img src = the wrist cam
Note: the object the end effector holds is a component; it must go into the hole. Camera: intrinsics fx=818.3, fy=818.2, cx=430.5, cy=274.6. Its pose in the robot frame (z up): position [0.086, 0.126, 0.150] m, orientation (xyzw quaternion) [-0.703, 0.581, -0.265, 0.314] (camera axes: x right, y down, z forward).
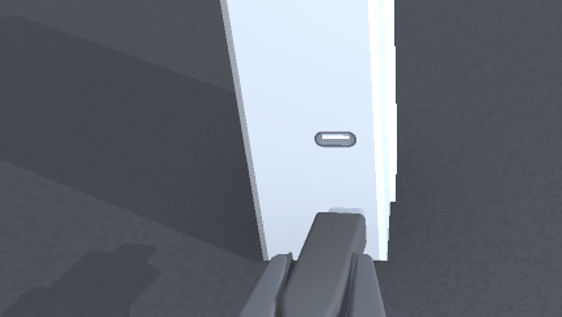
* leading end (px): (347, 212)
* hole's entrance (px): (335, 139)
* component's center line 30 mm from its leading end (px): (320, 288)
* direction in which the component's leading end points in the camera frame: [0.09, -0.55, 0.83]
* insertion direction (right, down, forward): [-0.01, -0.66, 0.75]
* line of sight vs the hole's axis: 32.7°
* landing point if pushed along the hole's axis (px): (354, 148)
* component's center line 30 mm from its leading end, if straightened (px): (336, 305)
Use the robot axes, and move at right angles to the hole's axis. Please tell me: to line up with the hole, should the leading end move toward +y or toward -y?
+y
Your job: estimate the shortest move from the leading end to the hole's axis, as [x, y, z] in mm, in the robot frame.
[-0.9, 4.5, 2.7]
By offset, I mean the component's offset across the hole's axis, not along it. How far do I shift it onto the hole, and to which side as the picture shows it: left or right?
4.9 mm to the left
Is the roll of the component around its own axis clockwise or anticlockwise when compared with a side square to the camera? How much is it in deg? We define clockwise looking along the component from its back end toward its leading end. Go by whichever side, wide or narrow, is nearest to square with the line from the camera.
anticlockwise, 19.7°
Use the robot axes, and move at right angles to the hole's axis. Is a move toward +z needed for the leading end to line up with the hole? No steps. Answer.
yes
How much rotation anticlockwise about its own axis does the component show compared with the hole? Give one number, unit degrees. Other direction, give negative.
0.5
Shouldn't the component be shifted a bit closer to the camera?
Yes
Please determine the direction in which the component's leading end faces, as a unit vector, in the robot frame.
[0.99, 0.10, -0.14]
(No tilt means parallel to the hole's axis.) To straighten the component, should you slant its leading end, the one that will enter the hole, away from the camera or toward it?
toward
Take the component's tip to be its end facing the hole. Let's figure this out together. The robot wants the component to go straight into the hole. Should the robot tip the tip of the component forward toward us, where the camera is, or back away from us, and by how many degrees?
Forward toward us, 7.1 degrees.
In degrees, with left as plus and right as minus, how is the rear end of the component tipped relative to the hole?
+6.7°
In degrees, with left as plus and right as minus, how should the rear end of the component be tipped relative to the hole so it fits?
-6.7°
